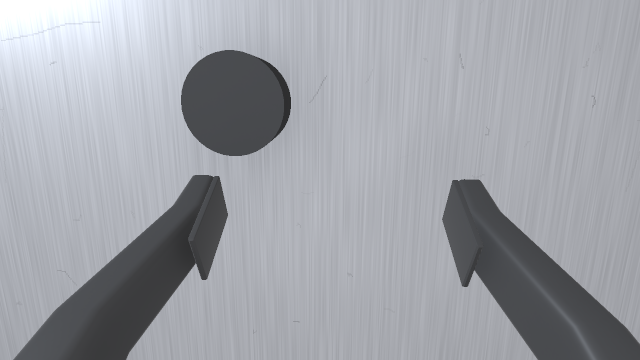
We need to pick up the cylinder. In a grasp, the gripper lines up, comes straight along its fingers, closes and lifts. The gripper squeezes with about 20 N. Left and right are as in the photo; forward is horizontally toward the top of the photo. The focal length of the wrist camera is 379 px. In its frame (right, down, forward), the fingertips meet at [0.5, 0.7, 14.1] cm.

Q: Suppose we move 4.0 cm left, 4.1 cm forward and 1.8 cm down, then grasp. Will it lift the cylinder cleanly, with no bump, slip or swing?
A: Yes

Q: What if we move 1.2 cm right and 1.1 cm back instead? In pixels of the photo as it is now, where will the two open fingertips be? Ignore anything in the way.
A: [257, 223] and [477, 228]

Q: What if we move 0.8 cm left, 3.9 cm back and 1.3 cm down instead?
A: [220, 273] and [412, 278]

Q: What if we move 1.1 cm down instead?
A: [231, 189] and [439, 192]
